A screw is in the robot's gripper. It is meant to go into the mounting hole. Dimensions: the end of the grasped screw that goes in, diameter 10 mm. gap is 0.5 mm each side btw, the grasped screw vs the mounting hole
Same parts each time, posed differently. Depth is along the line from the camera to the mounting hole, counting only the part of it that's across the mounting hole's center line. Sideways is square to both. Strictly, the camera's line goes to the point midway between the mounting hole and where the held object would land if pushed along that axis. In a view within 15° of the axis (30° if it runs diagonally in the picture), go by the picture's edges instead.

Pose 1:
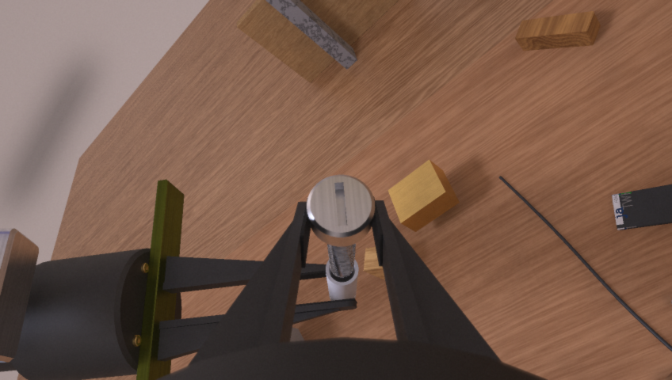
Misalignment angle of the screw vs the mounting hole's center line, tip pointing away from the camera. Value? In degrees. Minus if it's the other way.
0

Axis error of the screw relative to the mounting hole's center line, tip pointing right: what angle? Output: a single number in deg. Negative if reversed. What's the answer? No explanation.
0

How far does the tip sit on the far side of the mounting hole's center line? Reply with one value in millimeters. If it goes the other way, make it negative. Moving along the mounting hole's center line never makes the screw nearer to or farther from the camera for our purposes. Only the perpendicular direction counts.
0.0

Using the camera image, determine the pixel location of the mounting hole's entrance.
(342, 269)

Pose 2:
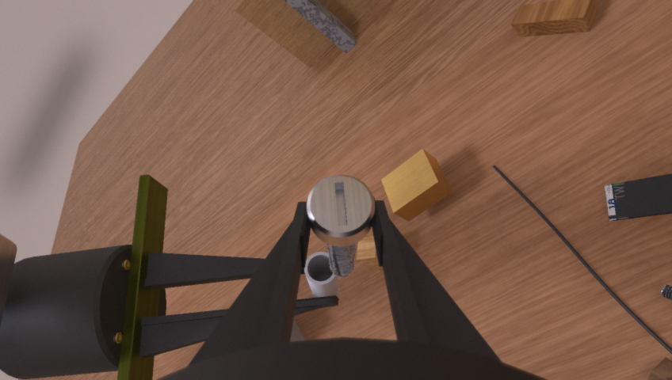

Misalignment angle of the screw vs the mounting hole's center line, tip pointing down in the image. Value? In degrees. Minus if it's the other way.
2

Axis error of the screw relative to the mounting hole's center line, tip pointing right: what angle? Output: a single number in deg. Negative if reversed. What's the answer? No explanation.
0

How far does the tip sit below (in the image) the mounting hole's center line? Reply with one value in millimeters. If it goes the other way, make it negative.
-0.2

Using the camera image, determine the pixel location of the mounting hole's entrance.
(320, 267)

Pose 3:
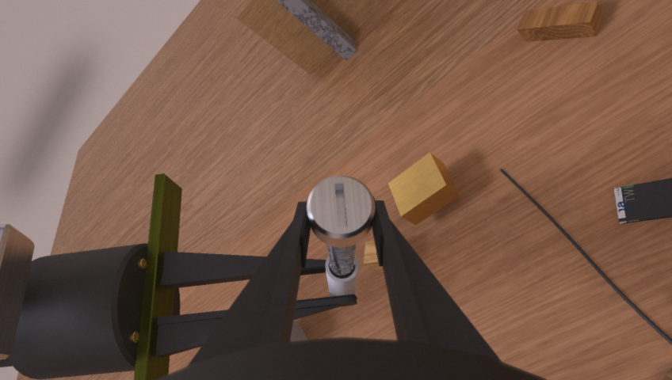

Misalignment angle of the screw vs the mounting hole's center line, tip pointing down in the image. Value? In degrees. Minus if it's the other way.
0

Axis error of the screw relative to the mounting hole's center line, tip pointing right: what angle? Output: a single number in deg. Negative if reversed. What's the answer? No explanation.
0

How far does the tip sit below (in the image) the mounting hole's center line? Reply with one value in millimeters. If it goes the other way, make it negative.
-0.2

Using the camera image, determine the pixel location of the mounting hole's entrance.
(342, 265)

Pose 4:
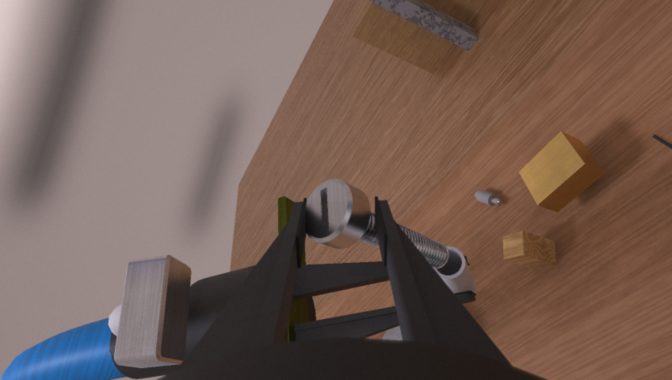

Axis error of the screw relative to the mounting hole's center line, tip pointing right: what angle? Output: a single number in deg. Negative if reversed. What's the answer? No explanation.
19

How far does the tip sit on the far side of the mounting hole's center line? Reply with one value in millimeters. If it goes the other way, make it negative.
-0.8

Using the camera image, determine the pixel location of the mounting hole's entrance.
(448, 262)

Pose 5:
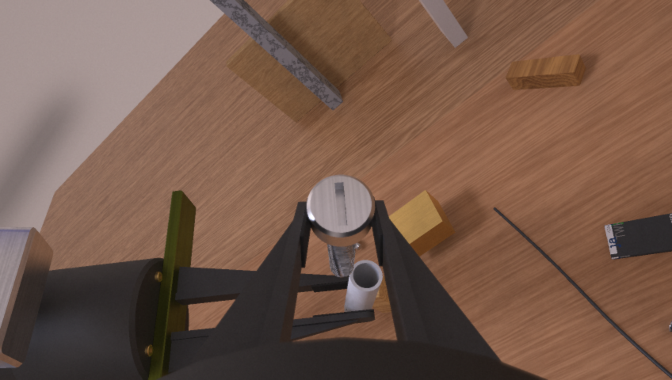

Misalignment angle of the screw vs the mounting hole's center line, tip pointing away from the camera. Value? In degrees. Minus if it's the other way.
6

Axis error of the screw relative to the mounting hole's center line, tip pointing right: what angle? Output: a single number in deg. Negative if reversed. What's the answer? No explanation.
2

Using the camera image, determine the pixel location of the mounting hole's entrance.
(366, 275)

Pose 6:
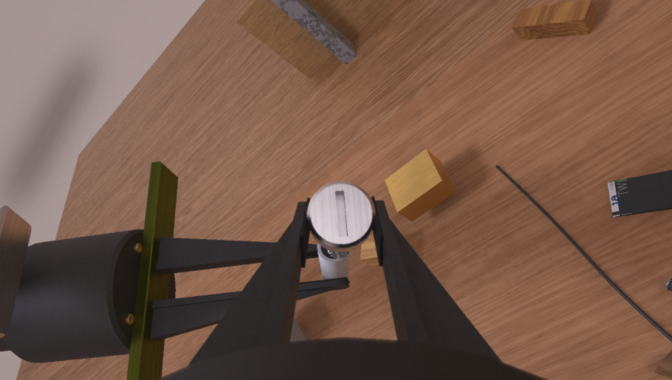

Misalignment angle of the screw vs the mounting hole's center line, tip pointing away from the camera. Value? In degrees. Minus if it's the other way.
9

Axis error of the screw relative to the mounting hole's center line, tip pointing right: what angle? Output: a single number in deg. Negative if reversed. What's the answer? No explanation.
-1

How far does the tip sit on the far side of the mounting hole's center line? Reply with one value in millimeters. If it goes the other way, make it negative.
-0.8

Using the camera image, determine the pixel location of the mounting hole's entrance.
(333, 246)

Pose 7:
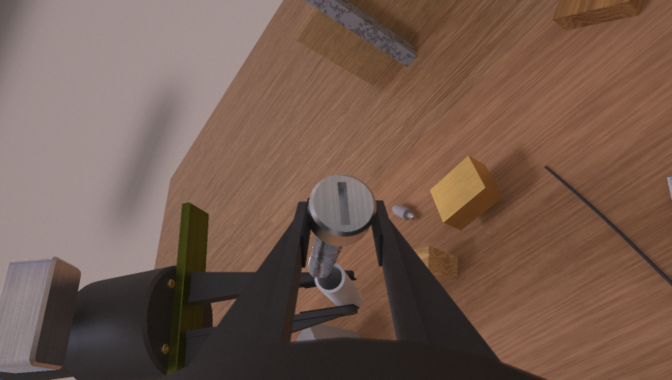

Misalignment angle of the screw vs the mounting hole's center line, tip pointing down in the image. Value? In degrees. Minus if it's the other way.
1

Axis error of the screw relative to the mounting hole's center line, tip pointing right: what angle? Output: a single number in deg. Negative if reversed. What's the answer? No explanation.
-20

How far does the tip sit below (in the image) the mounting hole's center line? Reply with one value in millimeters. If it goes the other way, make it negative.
0.3

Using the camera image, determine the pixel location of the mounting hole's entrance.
(329, 277)

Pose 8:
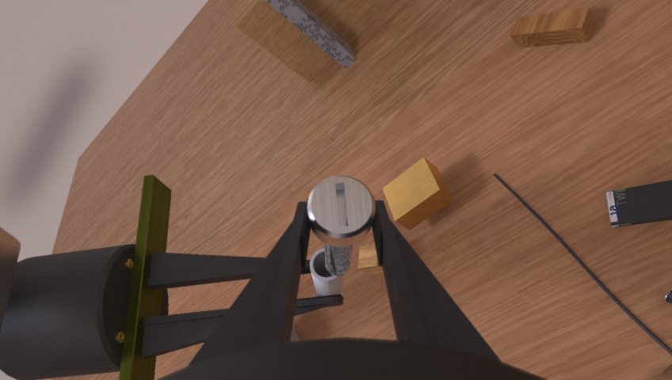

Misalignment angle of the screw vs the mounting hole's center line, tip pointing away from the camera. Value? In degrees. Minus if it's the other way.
1

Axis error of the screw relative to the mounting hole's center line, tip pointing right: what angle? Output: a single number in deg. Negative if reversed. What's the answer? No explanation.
-2

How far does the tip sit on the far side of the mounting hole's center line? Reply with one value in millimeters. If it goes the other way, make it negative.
-1.0

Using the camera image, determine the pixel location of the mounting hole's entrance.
(326, 264)
